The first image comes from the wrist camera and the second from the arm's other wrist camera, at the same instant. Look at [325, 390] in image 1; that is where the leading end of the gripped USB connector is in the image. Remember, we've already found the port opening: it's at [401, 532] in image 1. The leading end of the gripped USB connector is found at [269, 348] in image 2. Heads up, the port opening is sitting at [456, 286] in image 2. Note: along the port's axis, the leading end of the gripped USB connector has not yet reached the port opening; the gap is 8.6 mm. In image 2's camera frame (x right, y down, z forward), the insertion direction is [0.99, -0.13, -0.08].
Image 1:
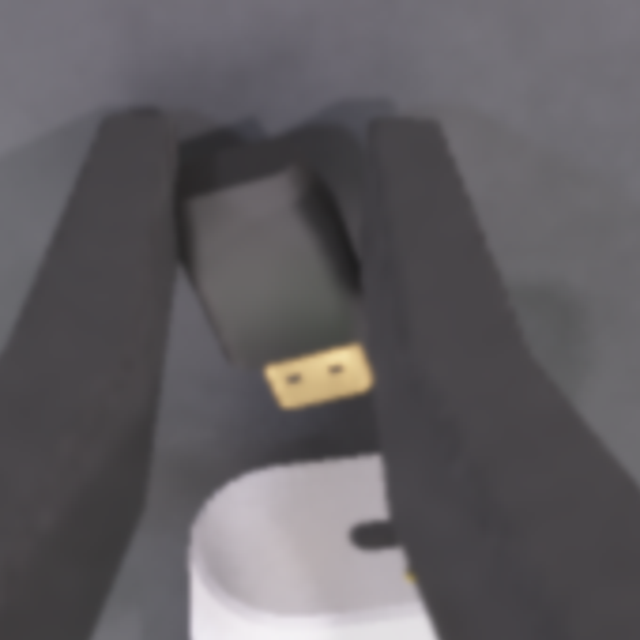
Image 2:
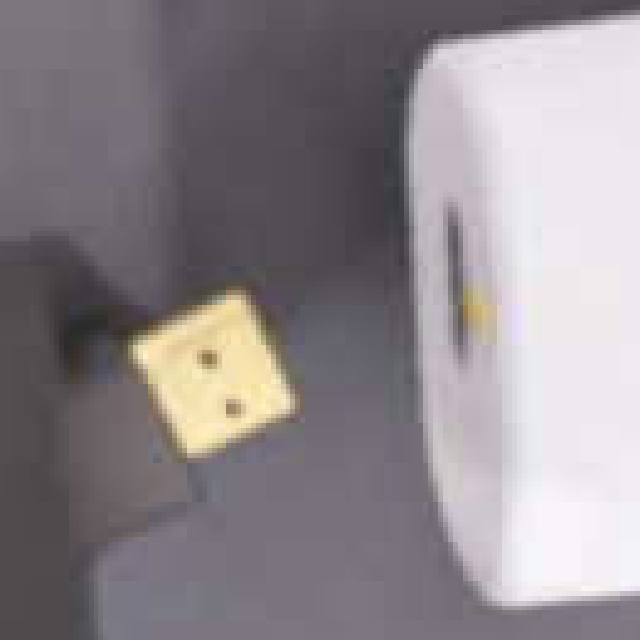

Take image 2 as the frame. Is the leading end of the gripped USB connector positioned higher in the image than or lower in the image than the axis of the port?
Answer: lower
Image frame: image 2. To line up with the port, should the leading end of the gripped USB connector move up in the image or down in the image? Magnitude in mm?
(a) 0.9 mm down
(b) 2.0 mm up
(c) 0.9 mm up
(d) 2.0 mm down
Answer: b
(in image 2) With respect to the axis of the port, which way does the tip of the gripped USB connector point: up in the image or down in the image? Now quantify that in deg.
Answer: up, 19°
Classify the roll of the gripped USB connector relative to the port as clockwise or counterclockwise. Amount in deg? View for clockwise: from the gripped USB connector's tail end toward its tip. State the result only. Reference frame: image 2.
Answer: clockwise, 10°
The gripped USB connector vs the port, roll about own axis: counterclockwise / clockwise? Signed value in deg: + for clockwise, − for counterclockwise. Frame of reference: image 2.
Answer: 10
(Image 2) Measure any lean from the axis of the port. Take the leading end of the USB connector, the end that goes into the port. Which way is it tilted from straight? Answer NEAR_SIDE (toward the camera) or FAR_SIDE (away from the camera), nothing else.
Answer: NEAR_SIDE
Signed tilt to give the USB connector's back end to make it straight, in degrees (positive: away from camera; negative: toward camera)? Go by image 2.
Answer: -5°
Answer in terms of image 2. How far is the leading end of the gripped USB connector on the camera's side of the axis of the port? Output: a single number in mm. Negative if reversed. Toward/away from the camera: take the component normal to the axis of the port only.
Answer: -9.6
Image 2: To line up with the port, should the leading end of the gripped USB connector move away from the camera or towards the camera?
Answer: towards
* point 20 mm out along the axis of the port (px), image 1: [418, 340]
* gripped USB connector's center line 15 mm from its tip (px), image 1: [271, 260]
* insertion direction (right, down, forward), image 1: [-0.01, 0.88, 0.47]
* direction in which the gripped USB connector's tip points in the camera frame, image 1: [0.31, 0.80, 0.51]
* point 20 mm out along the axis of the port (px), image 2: [63, 338]
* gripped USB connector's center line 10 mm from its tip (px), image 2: [111, 424]
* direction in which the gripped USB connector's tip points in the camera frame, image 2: [0.88, -0.44, -0.15]
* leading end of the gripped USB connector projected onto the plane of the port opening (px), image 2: [420, 328]
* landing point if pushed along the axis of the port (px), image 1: [322, 465]
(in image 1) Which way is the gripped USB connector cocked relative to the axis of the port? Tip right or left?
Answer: right
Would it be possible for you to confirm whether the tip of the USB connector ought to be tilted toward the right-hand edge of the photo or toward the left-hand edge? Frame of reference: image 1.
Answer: It ought to be tilted toward the left-hand edge.
